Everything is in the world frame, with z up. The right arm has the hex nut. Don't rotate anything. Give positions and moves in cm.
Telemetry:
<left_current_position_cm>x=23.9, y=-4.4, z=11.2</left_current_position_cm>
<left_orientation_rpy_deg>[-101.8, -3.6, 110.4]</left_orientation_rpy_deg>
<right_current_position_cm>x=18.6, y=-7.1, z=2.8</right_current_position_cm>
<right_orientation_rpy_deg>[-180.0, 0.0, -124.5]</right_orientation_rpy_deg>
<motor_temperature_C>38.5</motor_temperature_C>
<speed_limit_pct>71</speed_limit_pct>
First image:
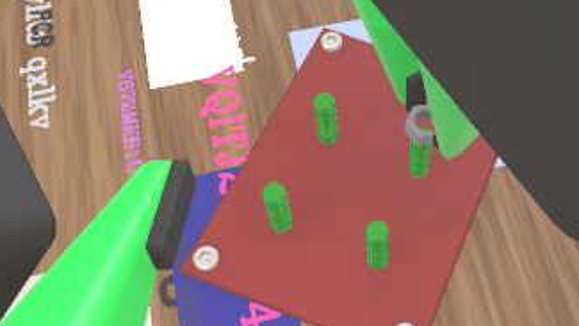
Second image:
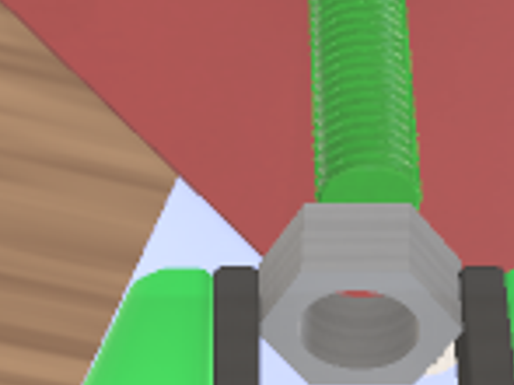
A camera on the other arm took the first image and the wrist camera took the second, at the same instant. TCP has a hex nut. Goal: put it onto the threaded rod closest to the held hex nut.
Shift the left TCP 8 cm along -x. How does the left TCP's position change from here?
x=-8.0, y=0.0, z=0.0
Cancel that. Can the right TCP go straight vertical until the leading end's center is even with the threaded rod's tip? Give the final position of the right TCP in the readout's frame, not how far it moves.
x=18.6, y=-7.1, z=2.4
